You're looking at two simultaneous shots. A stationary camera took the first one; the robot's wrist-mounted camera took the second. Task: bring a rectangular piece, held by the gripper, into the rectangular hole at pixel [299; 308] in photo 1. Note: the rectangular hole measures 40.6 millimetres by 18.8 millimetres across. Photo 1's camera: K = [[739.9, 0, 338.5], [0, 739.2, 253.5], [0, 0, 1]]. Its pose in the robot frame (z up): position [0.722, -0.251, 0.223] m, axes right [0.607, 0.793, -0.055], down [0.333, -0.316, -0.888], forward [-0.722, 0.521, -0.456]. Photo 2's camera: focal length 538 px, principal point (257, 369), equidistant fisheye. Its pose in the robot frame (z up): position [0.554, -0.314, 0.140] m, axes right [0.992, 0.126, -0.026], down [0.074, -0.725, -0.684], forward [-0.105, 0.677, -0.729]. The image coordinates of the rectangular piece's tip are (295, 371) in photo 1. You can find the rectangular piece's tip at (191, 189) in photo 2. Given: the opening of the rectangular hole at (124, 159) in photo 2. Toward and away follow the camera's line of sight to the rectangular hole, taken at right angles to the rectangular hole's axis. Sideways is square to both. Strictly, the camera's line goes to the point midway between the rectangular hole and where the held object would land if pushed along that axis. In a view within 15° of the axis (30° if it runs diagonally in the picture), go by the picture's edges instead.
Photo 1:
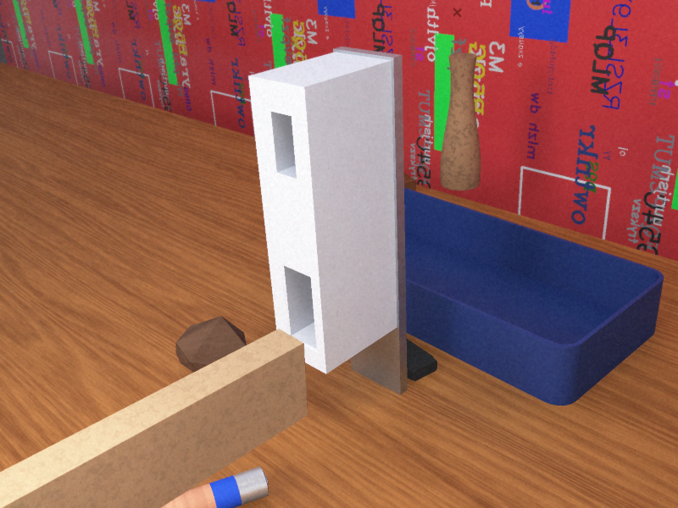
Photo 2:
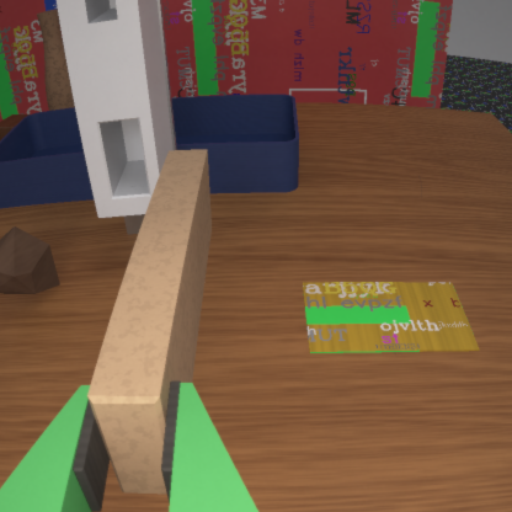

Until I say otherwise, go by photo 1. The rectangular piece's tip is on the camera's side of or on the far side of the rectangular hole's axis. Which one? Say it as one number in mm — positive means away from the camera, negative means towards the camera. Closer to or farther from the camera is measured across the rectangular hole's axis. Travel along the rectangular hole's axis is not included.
-26.3
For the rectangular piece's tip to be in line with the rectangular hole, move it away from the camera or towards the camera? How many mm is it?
away, 26.3 mm
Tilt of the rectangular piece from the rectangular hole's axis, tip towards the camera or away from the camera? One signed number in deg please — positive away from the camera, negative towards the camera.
0
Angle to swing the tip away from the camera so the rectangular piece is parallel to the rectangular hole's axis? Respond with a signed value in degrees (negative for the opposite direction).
0
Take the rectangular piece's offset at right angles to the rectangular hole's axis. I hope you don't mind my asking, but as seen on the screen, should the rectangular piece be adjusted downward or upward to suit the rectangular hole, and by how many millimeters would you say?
Upward, 23.6 mm
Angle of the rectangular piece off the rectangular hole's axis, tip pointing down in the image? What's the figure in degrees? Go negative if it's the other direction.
2
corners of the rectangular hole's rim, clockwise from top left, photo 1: (282, 266), (309, 278), (315, 350), (289, 336)
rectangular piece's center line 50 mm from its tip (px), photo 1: (198, 426)
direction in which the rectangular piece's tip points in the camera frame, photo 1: [0.71, -0.33, 0.62]
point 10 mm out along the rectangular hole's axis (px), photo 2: (120, 168)
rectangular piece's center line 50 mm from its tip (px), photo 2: (176, 253)
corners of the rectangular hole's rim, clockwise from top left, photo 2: (98, 123), (137, 119), (148, 194), (112, 197)
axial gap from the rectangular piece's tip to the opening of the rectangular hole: 35.7 mm
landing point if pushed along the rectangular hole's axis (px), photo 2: (197, 155)
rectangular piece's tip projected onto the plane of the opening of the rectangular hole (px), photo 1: (352, 335)
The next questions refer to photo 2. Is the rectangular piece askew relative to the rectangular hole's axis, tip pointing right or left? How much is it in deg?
right, 2°
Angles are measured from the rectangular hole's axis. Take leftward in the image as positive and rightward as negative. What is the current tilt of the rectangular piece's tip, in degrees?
-2°
